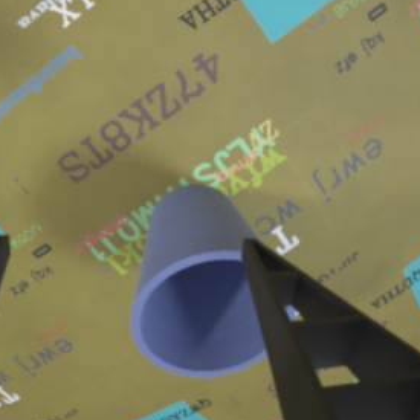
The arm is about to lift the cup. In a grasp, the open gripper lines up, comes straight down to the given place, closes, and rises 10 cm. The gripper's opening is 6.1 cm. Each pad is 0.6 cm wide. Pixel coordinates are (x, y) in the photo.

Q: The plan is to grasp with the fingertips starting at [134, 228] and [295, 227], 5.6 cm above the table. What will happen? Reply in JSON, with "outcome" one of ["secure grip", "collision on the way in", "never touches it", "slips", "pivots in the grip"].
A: {"outcome": "slips"}
